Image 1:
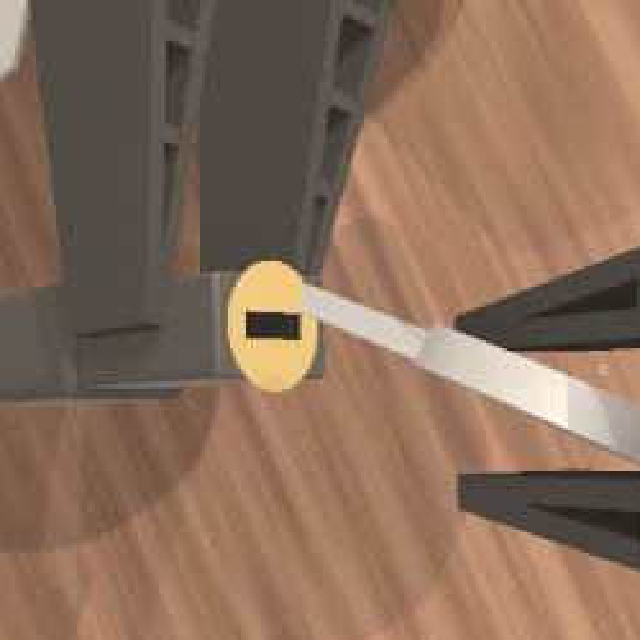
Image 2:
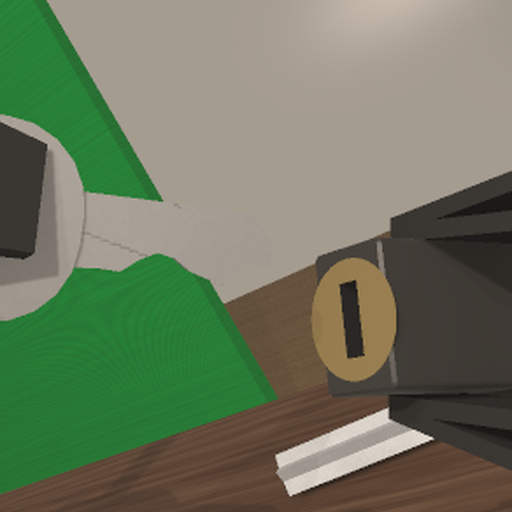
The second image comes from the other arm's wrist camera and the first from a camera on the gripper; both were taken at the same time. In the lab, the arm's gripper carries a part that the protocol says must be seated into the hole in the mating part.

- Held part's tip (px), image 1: [314, 303]
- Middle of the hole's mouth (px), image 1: [273, 326]
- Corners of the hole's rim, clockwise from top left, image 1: [244, 311], [300, 313], [301, 340], [245, 338]
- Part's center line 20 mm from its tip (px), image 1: [448, 358]
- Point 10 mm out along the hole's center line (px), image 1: [344, 318]
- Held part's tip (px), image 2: [268, 254]
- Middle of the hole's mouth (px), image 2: [351, 319]
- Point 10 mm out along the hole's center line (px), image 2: [283, 319]
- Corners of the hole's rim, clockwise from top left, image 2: [339, 284], [356, 279], [364, 355], [347, 359]
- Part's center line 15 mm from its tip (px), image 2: [141, 238]
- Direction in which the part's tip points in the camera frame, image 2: [0.99, 0.13, -0.01]
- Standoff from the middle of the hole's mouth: 12 mm
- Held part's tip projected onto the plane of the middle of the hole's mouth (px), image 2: [352, 257]
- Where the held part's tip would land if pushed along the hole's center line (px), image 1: [227, 313]
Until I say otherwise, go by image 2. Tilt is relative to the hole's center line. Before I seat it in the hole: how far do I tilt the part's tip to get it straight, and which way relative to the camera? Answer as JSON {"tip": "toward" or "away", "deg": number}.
{"tip": "away", "deg": 22}
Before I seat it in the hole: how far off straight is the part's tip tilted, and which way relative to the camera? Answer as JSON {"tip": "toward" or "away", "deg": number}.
{"tip": "toward", "deg": 22}
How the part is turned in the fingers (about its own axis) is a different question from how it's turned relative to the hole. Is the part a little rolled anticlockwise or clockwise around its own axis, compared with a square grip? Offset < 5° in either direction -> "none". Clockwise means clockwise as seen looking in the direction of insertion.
Clockwise
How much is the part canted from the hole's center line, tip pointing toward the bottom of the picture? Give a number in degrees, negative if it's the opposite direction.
6
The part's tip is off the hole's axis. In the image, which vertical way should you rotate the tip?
Up
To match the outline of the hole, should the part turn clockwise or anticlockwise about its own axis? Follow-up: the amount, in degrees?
17° anticlockwise
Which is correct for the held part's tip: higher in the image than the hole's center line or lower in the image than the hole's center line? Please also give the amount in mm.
8 mm higher
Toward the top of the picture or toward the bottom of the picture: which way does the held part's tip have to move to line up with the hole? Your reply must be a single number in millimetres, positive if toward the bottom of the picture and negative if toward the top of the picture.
8
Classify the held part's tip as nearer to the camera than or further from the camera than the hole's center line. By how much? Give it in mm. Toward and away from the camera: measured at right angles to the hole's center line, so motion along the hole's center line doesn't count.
0 mm
